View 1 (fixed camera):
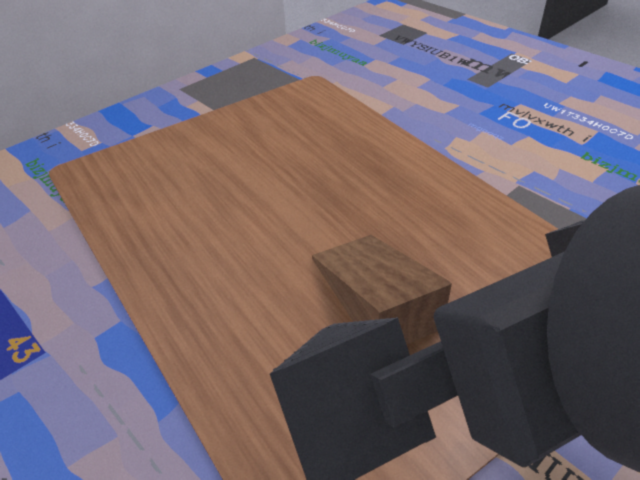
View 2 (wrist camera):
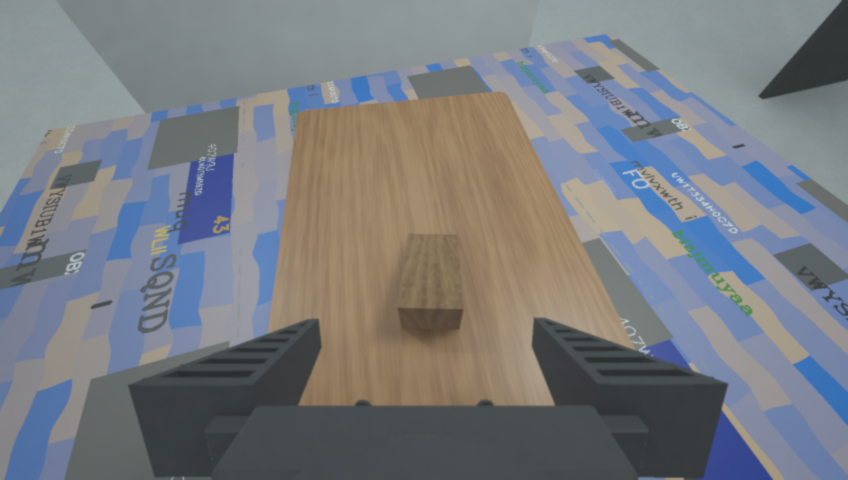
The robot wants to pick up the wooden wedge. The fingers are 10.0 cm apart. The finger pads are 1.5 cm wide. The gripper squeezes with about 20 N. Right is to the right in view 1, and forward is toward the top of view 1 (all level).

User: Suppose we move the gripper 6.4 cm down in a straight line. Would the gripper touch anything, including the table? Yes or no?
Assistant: Yes
